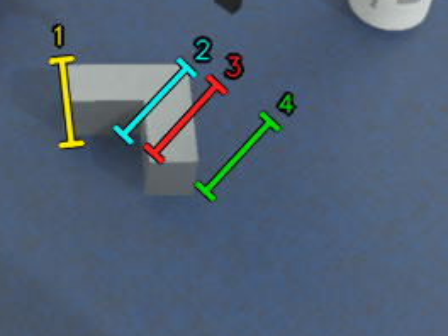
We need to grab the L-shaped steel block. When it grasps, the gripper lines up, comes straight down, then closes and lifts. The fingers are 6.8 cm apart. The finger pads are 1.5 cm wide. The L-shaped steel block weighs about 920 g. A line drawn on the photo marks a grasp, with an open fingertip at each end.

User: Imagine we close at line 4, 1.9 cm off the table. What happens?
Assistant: The fingers miss it, and close on air.
